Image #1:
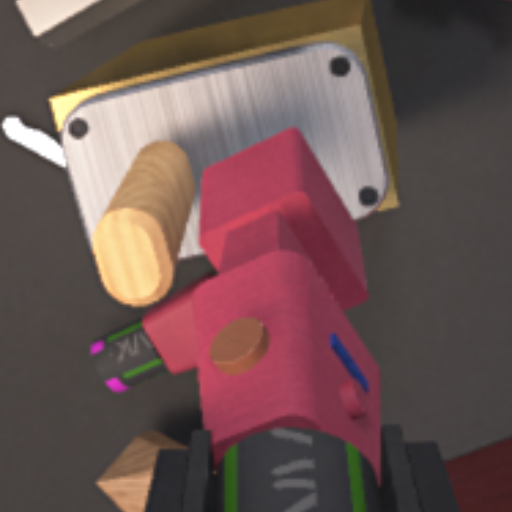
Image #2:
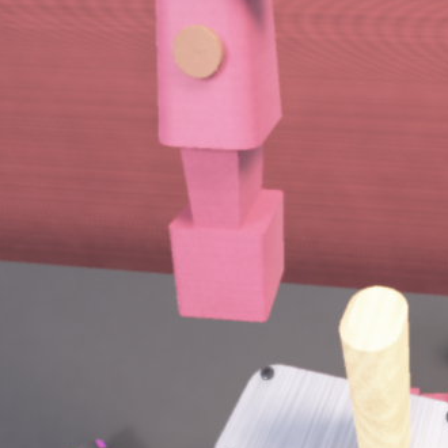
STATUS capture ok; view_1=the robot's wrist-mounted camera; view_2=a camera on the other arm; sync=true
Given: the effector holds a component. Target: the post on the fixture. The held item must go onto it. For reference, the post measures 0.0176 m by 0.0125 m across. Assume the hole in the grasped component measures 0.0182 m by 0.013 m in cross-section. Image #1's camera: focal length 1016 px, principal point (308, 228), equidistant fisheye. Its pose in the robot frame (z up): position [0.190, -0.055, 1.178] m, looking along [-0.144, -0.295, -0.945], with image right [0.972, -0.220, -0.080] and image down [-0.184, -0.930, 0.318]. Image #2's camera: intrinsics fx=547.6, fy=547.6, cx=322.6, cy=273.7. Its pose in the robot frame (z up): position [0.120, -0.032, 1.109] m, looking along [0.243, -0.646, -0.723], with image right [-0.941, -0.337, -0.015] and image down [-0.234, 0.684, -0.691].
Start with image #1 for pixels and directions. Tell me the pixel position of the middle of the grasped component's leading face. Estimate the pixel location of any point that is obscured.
(281, 200)
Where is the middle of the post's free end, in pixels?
(131, 261)
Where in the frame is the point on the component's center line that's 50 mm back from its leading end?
(294, 429)
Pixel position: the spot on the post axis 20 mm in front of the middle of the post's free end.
(113, 304)
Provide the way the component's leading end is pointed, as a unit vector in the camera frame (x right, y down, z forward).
[-0.05, -0.57, 0.82]
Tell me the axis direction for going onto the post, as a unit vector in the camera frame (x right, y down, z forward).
[-0.03, -0.29, 0.96]
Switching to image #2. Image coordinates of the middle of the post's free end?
(373, 310)
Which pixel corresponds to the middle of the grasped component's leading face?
(235, 290)
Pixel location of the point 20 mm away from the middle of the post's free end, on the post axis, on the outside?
(366, 237)
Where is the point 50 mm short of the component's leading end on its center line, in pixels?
(220, 26)
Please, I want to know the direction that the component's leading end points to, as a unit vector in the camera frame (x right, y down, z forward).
[-0.03, 0.88, 0.48]
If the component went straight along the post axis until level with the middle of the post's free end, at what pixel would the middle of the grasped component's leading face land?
(241, 309)
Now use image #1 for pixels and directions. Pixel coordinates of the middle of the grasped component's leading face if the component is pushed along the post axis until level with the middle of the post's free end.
(281, 190)
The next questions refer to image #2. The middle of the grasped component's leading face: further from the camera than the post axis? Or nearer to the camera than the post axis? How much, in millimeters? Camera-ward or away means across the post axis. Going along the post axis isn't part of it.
Further, 8.5 mm
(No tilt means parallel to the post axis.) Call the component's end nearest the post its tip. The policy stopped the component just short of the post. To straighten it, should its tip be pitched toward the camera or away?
Its tip should be pitched away from the camera.
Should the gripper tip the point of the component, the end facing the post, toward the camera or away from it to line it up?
Away from it
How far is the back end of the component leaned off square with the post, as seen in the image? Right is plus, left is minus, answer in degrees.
11.1°
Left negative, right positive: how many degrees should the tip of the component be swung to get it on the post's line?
11.1°
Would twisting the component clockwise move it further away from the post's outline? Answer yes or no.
No
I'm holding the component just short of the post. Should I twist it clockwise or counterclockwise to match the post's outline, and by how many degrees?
Clockwise, 15.3 degrees.
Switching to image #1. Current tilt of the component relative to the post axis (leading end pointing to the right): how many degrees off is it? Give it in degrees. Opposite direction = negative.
-5.2
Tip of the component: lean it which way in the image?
Right
